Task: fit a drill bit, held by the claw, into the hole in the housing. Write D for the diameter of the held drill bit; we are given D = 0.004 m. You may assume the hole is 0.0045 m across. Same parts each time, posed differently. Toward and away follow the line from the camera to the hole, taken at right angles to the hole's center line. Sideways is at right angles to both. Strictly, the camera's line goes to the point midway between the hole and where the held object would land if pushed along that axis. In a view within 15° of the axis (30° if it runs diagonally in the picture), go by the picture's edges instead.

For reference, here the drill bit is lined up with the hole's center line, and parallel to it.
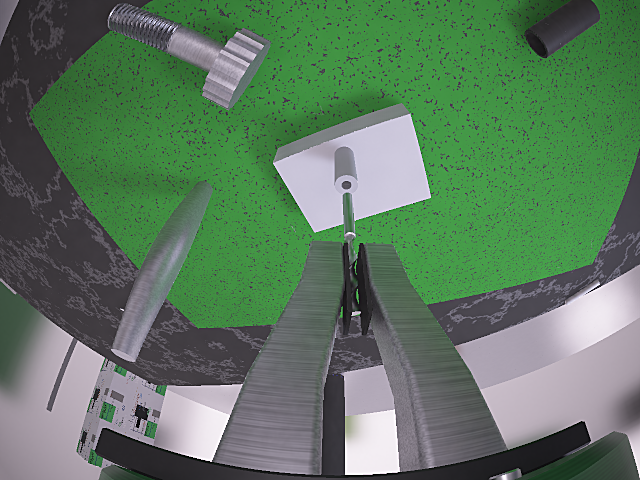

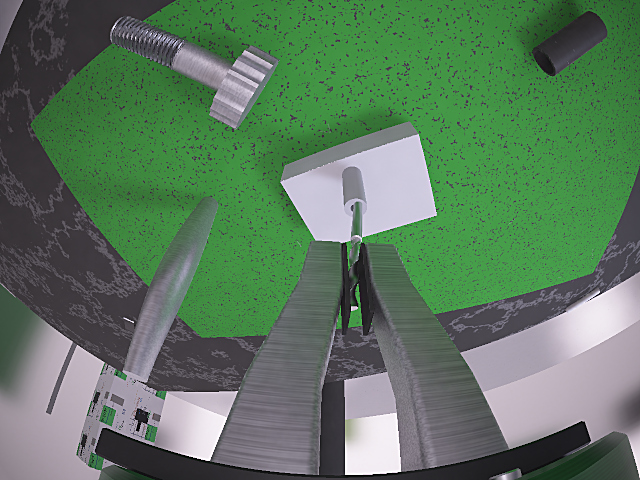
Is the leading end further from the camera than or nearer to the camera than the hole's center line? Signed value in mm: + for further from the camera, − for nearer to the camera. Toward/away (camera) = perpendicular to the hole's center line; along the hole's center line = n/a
-3.8

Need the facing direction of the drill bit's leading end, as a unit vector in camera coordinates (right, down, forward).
[0.14, -0.59, 0.79]

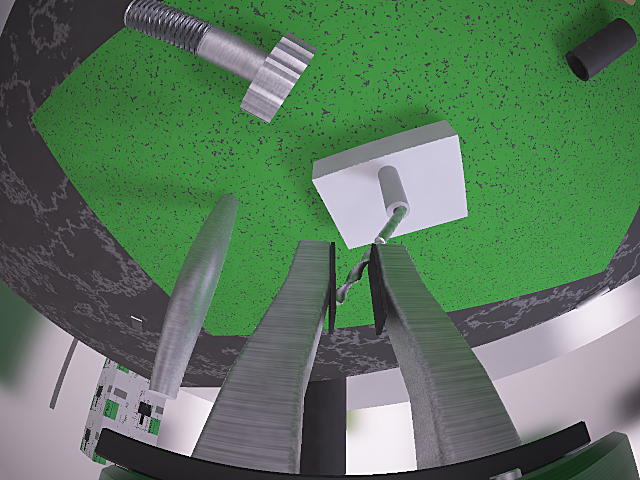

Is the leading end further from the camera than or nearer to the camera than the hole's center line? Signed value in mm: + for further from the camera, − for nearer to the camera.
-1.2

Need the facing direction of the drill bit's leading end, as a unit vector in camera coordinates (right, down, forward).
[0.54, -0.54, 0.65]

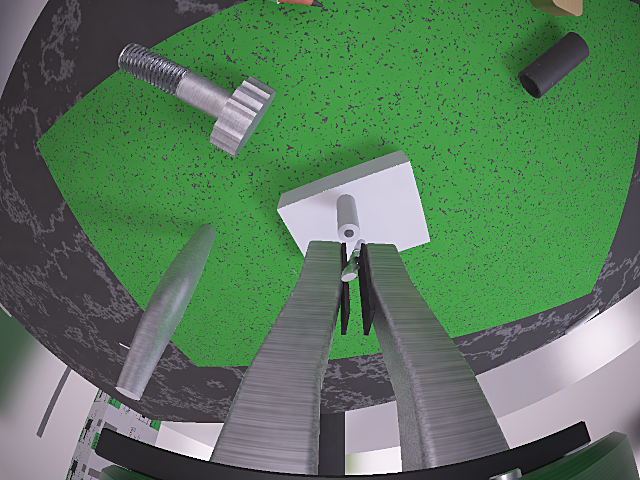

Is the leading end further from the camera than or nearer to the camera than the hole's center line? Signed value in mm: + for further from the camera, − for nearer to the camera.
2.3

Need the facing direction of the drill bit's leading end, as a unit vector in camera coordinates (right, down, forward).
[0.20, -0.14, 0.97]

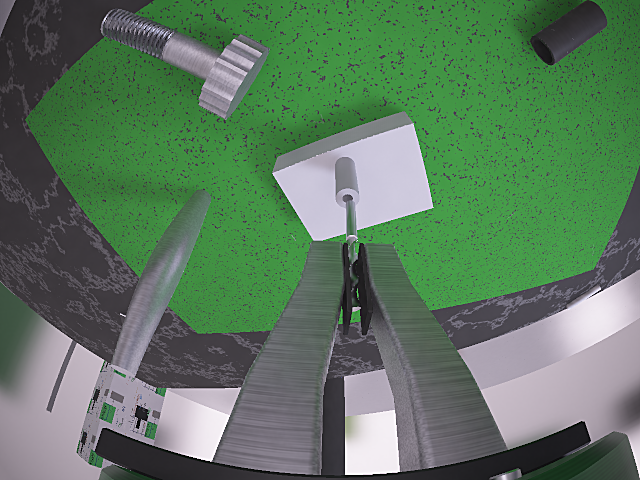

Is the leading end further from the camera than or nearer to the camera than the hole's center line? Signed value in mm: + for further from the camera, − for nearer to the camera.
1.2

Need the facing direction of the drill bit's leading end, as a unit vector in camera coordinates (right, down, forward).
[0.07, -0.60, 0.79]

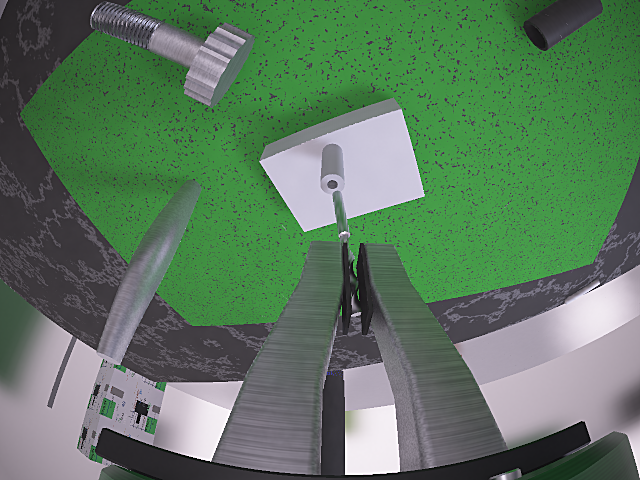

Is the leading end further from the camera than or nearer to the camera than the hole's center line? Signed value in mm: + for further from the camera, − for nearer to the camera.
2.2

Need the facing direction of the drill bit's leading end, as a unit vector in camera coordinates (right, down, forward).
[-0.06, -0.71, 0.71]

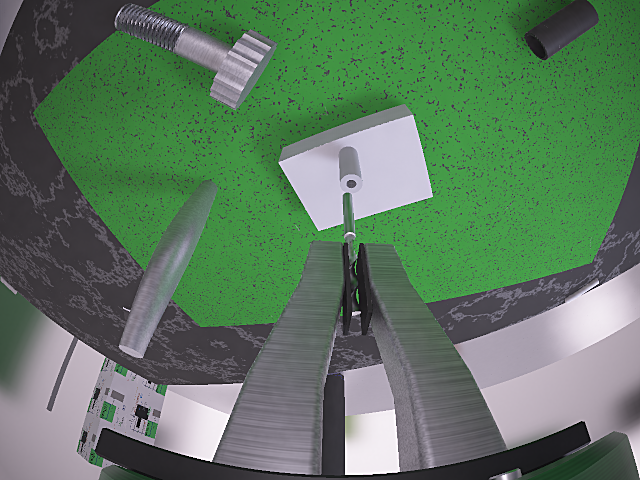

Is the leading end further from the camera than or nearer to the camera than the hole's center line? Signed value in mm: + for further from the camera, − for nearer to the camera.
-1.5

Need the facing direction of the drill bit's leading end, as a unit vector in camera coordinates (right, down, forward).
[0.03, -0.69, 0.72]

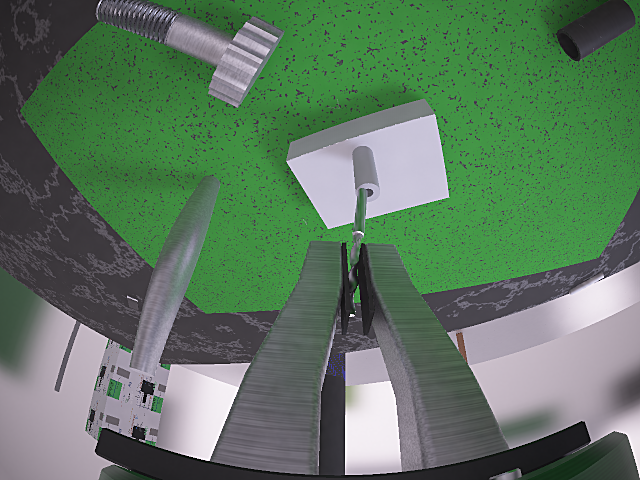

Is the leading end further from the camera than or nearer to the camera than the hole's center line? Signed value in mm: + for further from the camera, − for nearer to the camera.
-1.5

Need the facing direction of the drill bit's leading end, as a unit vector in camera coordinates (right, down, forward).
[0.17, -0.74, 0.66]
